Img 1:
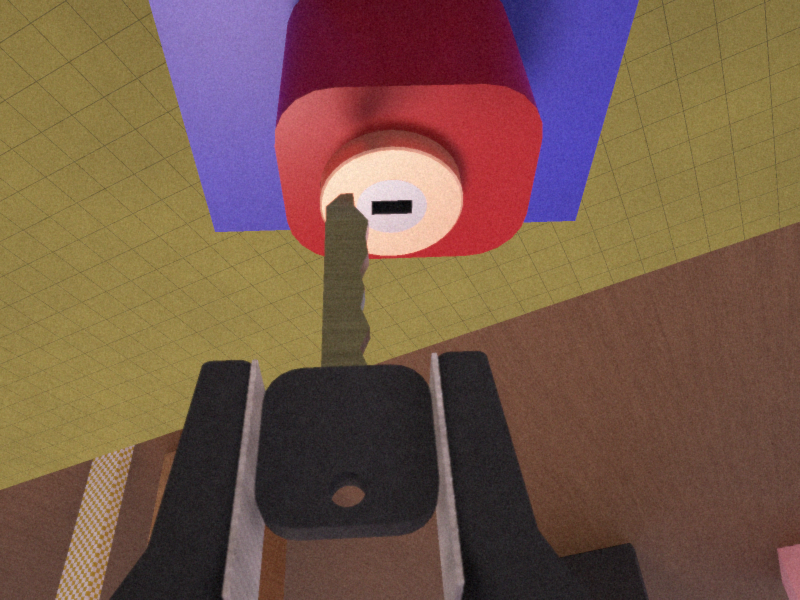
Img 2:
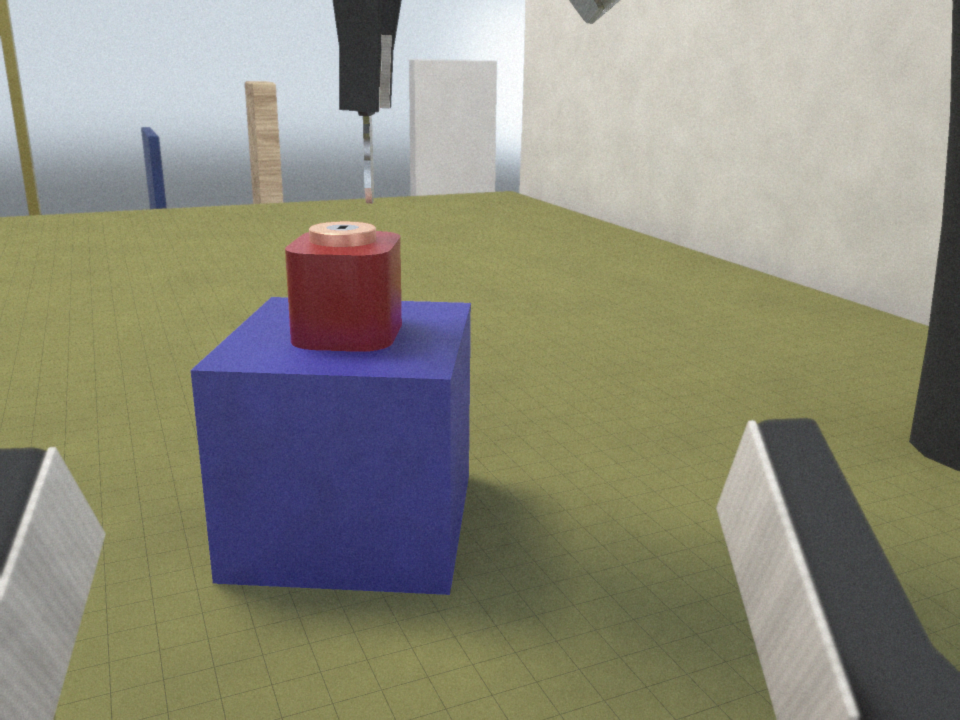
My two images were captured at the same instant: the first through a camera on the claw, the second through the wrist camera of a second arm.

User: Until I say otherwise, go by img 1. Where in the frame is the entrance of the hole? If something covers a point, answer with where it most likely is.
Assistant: (391,207)
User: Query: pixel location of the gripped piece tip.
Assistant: (347,199)
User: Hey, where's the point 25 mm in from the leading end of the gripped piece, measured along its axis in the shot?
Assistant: (347,322)
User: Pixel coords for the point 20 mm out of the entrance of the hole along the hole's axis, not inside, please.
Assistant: (397,291)
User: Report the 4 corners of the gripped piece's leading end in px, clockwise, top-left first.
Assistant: (340,193), (353,193), (354,205), (341,205)
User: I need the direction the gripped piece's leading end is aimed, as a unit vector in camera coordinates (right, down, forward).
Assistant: [-0.05, -0.76, 0.64]
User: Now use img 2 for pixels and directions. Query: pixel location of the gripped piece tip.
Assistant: (369,203)
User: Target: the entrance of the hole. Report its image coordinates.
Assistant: (342,227)
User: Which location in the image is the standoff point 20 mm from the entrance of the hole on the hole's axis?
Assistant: (340,175)
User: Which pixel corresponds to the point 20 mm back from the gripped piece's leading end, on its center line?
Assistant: (368,151)
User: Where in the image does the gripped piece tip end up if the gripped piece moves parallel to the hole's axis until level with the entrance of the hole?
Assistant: (370,224)
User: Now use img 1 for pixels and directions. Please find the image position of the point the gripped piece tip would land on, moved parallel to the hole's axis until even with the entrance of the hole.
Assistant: (347,166)
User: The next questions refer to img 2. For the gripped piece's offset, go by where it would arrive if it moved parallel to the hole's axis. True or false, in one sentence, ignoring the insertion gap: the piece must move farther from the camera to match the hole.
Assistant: False, it must not move farther from the camera.
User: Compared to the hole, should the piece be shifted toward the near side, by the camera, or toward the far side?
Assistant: Toward the near side, 5 mm.
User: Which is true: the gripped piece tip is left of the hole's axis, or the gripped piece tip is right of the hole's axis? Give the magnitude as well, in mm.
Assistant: Right, 11 mm
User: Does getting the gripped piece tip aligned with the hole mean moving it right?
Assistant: No
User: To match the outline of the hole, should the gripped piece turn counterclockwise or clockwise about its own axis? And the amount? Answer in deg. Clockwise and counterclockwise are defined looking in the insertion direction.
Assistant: 0°
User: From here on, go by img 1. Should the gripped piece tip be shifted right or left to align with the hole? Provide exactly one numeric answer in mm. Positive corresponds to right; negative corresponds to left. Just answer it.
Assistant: 7
